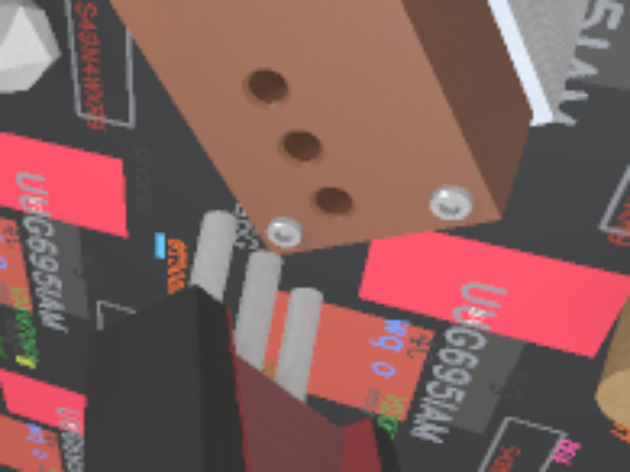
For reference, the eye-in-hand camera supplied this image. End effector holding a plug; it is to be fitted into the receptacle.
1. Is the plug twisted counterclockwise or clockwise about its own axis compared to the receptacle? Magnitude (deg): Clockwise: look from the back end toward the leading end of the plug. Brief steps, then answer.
Across its leading end, its midline runs from x=253, y=260 to x=278, y=256
Matched to the receptacle, that would run from x=253, y=260 to x=278, y=256
So it's rolled about 0°
Answer: 0°
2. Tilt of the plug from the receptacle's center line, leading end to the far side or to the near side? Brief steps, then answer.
If it were straight, the plug would be seen about 50° from end-on
It's seen about 63° from end-on
Its back end leans 63 - 50 = 13° to the far side, so its leading end points to the near side
Answer: Near side
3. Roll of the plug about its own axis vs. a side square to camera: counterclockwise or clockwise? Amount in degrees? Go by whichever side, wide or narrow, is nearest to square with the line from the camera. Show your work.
Across its leading end, its midline runs from x=253, y=260 to x=278, y=256
Square to the camera, that would run from x=251, y=256 to x=280, y=261
So it's rolled about 36° counterclockwise
Answer: 36° counterclockwise
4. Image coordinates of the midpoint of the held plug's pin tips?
x=265, y=258
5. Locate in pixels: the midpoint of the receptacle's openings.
x=300, y=149
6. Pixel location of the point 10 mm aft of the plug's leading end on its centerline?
x=253, y=320
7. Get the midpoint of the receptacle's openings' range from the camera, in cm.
17.1 cm
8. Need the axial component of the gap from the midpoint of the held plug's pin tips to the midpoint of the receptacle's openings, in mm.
23.3
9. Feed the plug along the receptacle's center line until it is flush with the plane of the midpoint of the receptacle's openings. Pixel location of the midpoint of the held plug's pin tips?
x=313, y=152
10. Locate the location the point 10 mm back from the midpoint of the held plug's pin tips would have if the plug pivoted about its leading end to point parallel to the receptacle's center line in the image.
x=243, y=309
